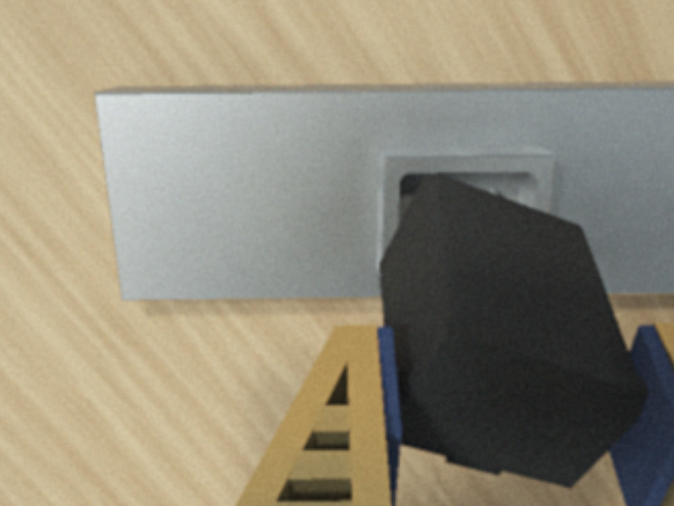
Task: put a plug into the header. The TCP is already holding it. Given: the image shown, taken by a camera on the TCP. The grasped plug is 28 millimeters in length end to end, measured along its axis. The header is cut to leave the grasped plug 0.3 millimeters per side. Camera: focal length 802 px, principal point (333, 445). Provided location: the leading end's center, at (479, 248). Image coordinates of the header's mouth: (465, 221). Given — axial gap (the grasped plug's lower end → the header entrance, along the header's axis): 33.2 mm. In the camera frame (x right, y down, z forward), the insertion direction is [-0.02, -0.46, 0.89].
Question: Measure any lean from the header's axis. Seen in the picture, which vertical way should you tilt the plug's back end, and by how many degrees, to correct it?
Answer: Up, 22°
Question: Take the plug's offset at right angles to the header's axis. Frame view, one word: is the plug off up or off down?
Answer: up
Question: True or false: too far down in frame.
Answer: False
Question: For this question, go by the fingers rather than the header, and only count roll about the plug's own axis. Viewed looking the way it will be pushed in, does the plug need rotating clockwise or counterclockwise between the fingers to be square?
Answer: counterclockwise
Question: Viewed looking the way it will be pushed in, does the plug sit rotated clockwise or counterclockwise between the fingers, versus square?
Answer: clockwise
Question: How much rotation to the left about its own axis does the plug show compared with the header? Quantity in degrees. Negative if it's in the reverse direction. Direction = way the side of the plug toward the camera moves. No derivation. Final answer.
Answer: -21
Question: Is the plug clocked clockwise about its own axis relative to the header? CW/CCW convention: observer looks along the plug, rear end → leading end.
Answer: yes
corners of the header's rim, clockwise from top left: (399, 172), (538, 171), (528, 267), (396, 269)
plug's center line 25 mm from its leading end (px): (511, 396)
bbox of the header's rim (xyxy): [396, 171, 538, 269]
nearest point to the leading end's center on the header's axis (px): (511, 278)
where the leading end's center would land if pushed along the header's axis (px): (440, 198)
